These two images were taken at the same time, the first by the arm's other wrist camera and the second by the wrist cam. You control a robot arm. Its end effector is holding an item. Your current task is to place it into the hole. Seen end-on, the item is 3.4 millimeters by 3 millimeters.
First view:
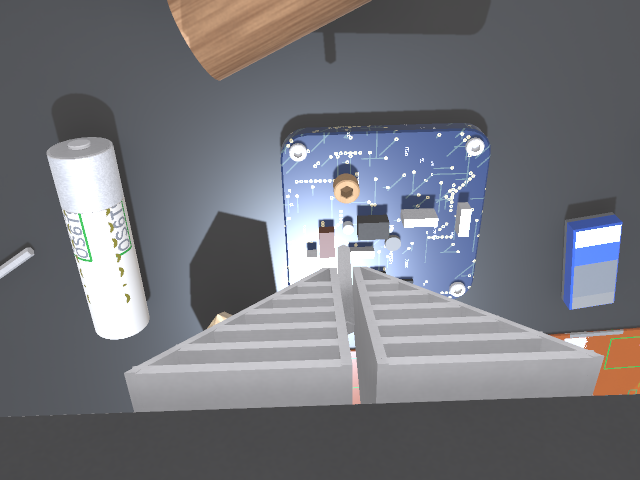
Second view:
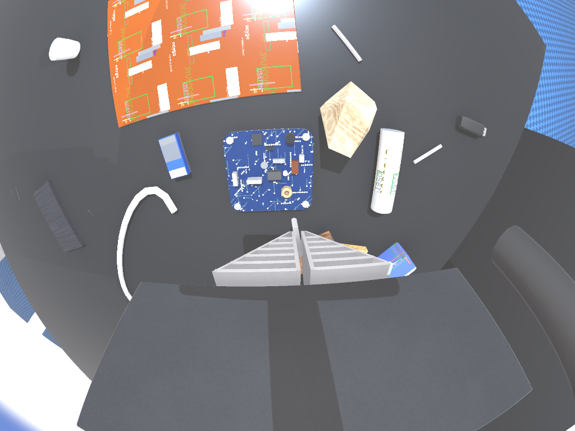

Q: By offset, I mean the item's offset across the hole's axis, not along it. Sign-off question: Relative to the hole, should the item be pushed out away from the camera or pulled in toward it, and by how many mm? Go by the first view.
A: Out away from the camera, 2.0 mm
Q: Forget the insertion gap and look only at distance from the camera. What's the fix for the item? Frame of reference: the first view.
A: Move it away from the camera.
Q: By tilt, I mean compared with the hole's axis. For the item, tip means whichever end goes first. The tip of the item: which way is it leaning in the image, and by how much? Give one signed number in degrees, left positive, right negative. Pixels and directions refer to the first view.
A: -2°
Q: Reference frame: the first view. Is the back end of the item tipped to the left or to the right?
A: left
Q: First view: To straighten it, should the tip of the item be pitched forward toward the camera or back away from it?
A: The tip should be pitched forward toward the camera.
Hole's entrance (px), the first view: (346, 192)
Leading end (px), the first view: (343, 249)
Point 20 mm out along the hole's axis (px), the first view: (351, 223)
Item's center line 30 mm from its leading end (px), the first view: (347, 322)
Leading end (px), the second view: (293, 219)
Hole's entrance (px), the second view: (286, 193)
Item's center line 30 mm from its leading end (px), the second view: (299, 252)
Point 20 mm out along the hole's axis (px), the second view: (287, 205)
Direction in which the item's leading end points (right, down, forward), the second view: [-0.07, -0.53, 0.84]
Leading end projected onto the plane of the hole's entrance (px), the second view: (291, 195)
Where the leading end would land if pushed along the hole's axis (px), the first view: (335, 187)
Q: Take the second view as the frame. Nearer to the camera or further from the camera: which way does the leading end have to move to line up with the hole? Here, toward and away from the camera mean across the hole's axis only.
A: Nearer
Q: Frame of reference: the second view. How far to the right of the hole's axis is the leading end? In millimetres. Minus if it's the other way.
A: 3.3
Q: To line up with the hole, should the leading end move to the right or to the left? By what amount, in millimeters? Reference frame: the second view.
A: Left, 3.3 mm
